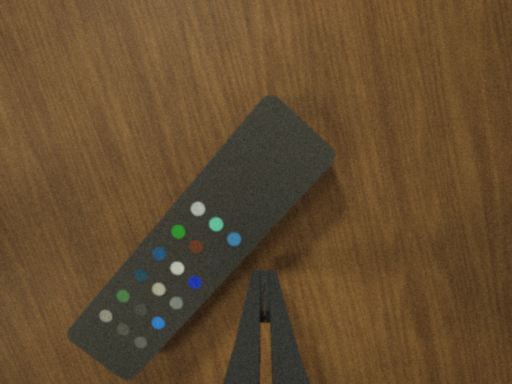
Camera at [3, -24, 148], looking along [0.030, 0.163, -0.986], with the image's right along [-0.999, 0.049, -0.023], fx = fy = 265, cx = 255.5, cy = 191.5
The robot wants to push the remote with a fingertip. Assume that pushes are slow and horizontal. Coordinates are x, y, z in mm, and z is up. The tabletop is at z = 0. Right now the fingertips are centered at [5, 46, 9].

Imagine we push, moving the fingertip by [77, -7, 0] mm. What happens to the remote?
It slides, and turns clockwise by about 25° (seen from above).
